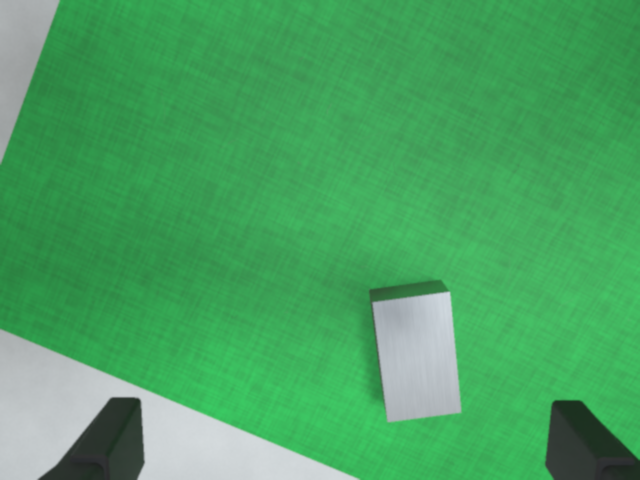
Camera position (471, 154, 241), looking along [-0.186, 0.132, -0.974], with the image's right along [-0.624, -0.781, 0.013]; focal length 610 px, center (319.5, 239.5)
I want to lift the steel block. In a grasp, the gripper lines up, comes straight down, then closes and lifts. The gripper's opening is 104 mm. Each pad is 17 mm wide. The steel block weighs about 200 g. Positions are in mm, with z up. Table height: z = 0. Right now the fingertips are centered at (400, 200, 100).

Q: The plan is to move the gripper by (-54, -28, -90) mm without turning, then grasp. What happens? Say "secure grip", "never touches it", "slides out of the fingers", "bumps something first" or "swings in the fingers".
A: secure grip
